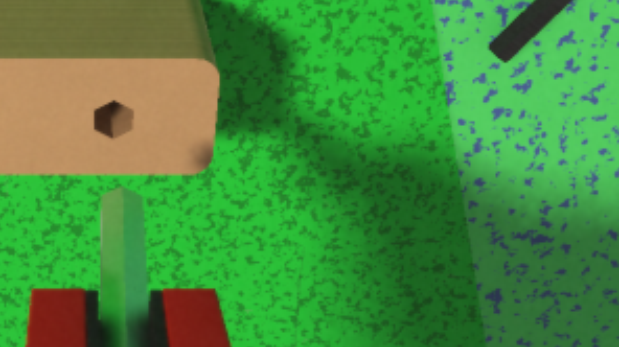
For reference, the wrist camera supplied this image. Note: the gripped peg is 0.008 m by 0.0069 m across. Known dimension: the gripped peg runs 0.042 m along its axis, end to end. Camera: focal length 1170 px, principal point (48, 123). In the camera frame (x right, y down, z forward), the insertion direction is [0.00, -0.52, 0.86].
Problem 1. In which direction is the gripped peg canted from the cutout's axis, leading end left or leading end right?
Right

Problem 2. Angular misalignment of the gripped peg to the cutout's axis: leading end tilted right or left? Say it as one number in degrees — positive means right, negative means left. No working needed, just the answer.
2

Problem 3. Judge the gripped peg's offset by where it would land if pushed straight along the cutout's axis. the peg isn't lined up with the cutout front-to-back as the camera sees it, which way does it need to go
back, away from the camera

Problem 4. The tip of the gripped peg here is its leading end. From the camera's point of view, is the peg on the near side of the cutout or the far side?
The near side.

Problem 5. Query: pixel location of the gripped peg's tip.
(121, 205)

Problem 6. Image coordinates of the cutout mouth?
(113, 120)

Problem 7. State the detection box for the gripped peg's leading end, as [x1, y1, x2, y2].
[100, 187, 142, 223]

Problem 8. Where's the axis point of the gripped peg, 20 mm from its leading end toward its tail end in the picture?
(123, 281)

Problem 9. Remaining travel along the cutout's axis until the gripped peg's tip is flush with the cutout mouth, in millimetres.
32.4 mm

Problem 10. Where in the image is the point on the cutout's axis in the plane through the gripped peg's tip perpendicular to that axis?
(122, 219)

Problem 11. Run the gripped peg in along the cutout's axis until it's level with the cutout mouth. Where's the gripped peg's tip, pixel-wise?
(112, 107)
